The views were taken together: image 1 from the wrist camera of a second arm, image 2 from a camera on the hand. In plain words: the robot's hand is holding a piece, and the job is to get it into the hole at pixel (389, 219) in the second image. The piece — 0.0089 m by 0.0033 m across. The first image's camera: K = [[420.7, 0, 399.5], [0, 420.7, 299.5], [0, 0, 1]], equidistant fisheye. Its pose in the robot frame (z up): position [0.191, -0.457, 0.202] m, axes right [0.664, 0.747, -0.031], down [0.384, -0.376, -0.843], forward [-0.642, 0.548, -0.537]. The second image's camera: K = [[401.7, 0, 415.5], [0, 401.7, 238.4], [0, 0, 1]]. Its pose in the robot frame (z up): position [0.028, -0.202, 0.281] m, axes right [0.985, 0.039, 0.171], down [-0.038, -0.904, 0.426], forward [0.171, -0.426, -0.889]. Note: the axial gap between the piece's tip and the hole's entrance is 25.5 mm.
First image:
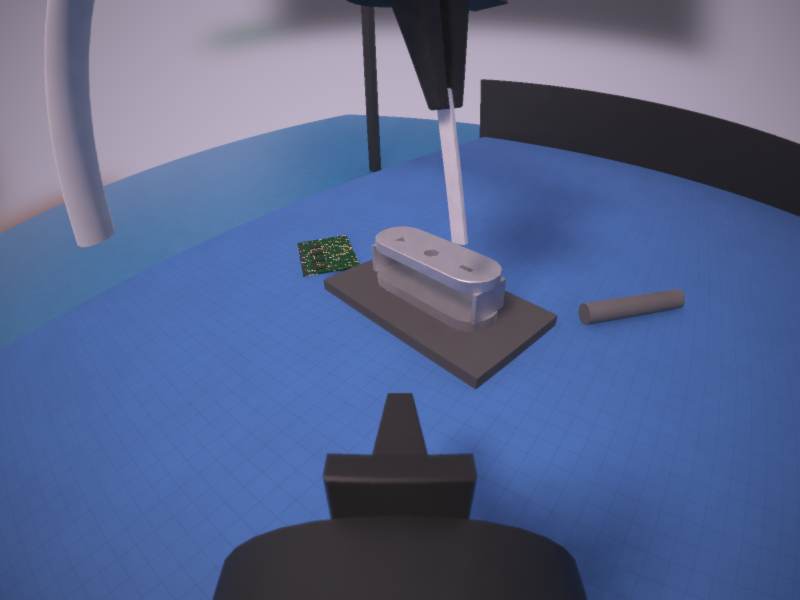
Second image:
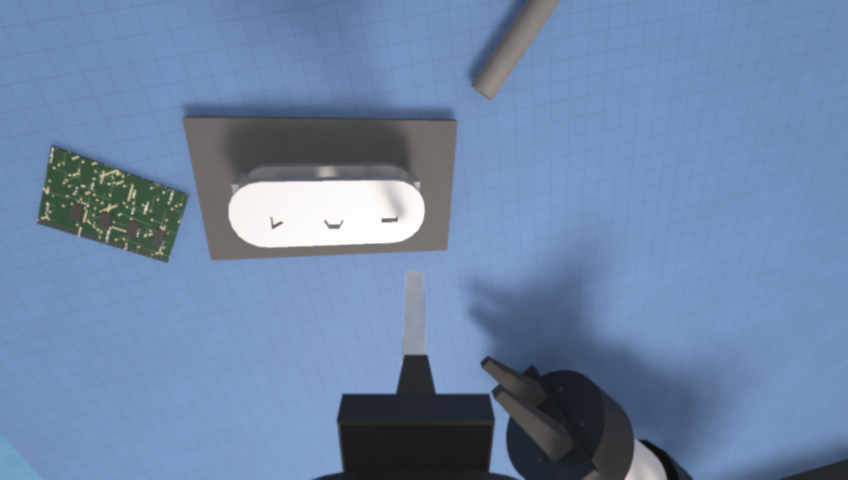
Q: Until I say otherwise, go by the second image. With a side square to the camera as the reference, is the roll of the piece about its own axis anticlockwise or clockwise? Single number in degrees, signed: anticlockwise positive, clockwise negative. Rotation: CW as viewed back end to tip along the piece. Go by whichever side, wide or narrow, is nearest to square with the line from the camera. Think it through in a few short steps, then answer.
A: Across its tip, its midline runs from [407, 272] to [422, 272]
Square to the camera, that would run from [407, 272] to [422, 272]
So it's rolled about 0°
Answer: 0
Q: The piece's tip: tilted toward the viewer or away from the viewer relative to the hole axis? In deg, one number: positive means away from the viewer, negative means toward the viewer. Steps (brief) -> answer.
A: Tip at [414, 272]
50 mm back along its center line: [414, 335]
If it were straight, that would be at [436, 336]
The difference has a component of 6.1 px toward the viewer
At about 1.99 px/mm, that's 6.1 / 1.99 = 3.1 mm
Its back end leans asin(3.1 / 50) = 4° that way, so its tip points away from the viewer
Answer: 4
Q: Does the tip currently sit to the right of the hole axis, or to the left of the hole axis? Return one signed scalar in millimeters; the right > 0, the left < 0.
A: 4.2
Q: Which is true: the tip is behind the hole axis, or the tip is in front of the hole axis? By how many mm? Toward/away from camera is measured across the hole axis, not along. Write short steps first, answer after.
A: The second image: tip at [414, 272], hole at [389, 219]
The first image: tip at [460, 244], hole at [466, 268]
Let g be the gap along the axis, d the offset away from the second image's camera, and s the offset to the right in the second image
s ≈ 4.2 mm
In the second image it looks 29.1 mm out along the axis: 0.4 g + 0.92 d - 0.02 s = 29.1
In the first image it looks 12.7 mm out along the axis: 0.88 g - 0.44 d - 0.18 s = 12.7
Solving: g = 25.6 mm, d = 20.6 mm
Answer: Behind, 20.6 mm
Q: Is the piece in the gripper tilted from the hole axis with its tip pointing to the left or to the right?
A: Right
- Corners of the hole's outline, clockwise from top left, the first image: [458, 266], [462, 264], [474, 270], [470, 272]
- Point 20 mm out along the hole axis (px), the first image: [467, 237]
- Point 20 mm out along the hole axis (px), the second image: [394, 235]
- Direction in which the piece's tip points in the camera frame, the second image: [0.00, -0.42, 0.91]
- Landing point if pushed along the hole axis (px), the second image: [407, 249]
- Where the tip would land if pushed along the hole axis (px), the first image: [458, 285]
